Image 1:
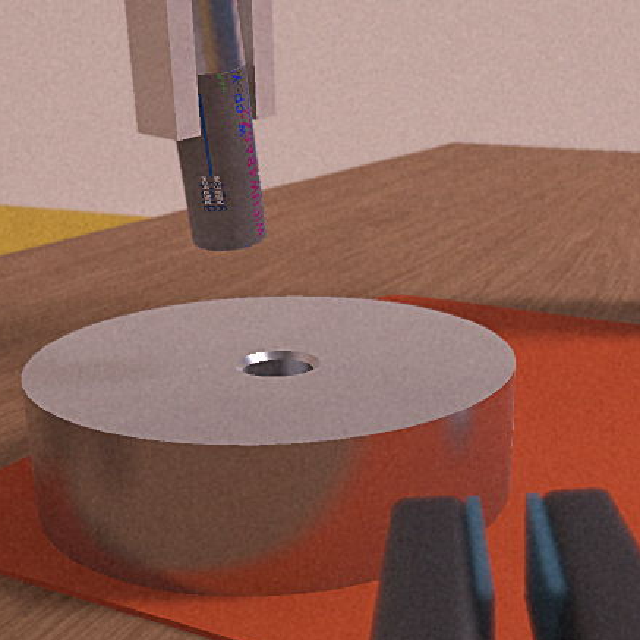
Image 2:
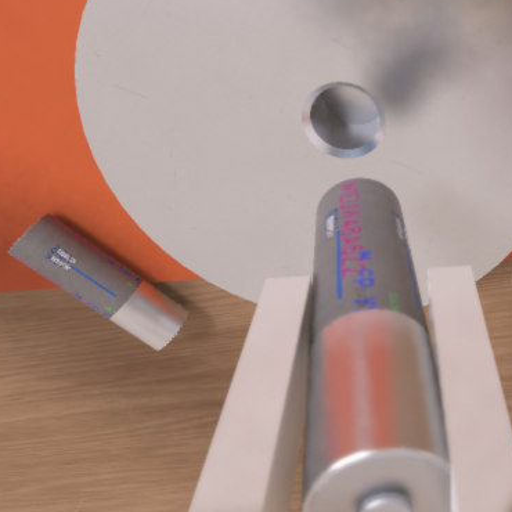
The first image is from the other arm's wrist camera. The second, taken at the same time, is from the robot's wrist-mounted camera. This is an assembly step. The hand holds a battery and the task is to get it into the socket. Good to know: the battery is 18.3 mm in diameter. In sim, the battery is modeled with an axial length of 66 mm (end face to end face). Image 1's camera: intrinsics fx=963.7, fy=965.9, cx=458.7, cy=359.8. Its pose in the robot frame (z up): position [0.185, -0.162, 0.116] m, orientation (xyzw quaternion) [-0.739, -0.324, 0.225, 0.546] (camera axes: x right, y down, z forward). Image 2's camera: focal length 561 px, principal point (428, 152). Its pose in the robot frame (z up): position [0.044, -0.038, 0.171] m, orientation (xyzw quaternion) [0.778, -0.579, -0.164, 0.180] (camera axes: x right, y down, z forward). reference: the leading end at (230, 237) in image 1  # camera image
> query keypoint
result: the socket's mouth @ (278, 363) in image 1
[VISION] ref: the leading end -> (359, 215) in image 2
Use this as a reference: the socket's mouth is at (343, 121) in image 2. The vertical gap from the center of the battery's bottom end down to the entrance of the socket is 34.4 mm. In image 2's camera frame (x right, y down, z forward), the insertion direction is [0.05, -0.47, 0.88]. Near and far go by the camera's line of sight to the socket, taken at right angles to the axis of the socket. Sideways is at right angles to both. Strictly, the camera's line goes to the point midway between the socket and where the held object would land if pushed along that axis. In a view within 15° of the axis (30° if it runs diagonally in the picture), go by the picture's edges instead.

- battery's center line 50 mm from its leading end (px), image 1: (199, 30)
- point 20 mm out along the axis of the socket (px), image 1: (275, 290)
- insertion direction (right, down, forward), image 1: [-0.02, 0.95, 0.30]
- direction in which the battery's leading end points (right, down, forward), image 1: [0.02, 0.87, 0.49]
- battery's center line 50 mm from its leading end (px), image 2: (375, 401)
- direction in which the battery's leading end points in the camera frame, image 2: [-0.15, -0.40, 0.90]
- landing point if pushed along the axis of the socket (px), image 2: (379, 142)
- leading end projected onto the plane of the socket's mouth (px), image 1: (236, 368)
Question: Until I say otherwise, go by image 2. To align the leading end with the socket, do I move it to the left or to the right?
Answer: left
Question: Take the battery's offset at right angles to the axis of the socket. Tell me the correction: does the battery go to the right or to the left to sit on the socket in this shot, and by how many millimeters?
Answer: To the left, 11 millimeters
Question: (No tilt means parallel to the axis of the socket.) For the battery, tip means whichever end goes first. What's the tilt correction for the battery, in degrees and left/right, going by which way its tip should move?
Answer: 9.4° right
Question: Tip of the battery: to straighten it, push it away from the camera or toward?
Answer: Toward
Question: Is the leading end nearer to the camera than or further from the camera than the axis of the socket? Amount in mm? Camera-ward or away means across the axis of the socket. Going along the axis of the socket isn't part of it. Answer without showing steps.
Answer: further, 2 mm
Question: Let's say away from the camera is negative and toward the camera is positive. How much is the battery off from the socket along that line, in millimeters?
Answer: -2 mm
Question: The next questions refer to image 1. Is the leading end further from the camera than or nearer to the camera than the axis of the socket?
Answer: nearer
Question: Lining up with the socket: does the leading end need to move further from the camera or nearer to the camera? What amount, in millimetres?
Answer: further, 3 mm
